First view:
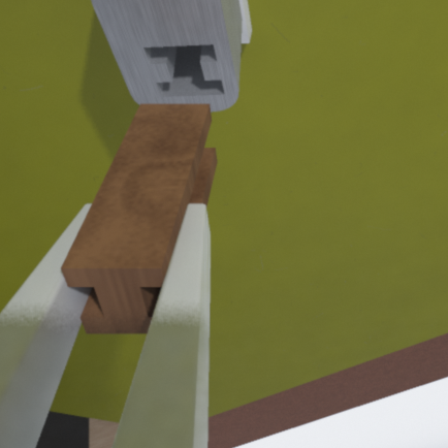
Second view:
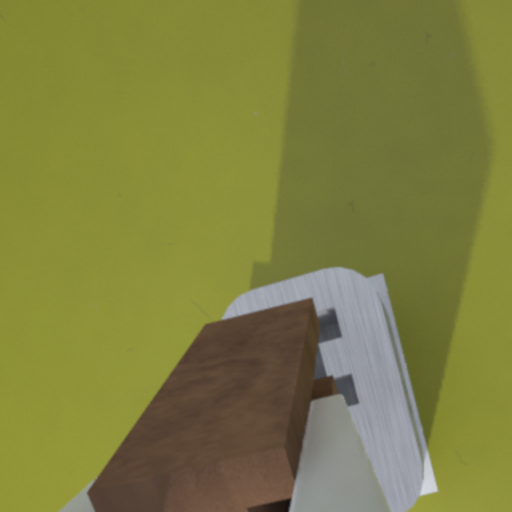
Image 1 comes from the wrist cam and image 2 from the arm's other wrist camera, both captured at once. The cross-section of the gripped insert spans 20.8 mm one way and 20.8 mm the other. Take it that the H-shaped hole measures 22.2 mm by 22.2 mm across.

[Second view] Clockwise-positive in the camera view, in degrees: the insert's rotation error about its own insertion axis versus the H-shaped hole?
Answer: 2°
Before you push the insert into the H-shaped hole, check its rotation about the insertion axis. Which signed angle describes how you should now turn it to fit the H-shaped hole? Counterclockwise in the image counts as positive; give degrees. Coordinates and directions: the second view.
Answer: +2°
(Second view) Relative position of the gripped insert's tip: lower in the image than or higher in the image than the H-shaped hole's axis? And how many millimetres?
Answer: Higher, 0.3 mm
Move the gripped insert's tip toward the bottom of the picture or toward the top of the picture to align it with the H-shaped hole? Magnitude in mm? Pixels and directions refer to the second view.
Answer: Down, 0.3 mm
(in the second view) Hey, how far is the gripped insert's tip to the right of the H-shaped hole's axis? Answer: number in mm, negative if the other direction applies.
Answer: -0.5
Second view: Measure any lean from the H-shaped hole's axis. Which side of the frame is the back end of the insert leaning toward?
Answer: Right
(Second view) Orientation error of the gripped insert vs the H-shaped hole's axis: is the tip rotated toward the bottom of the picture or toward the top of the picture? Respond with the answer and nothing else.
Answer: Up
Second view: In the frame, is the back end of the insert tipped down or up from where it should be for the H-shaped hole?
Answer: down
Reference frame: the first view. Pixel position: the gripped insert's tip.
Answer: (180, 134)
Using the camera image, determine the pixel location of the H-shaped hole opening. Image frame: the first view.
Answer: (186, 72)
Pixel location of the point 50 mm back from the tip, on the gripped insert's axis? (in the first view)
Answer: (143, 239)
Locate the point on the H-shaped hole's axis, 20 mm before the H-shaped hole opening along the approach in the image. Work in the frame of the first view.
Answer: (180, 117)
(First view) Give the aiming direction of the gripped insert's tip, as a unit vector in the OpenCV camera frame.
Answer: [0.00, -0.64, 0.76]
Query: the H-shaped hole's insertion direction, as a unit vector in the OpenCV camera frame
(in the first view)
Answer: [-0.03, -0.86, 0.51]
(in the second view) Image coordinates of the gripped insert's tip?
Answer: (274, 363)
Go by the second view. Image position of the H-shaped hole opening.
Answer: (299, 368)
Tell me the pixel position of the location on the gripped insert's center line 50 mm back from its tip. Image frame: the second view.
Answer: (241, 473)
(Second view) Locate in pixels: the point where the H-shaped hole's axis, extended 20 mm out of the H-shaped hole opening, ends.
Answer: (283, 365)
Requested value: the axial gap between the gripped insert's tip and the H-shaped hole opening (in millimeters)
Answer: 26.4 mm
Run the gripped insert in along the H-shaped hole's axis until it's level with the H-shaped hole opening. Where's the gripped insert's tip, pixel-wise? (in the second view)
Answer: (297, 367)
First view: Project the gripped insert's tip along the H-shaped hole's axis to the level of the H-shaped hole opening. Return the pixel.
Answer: (187, 72)
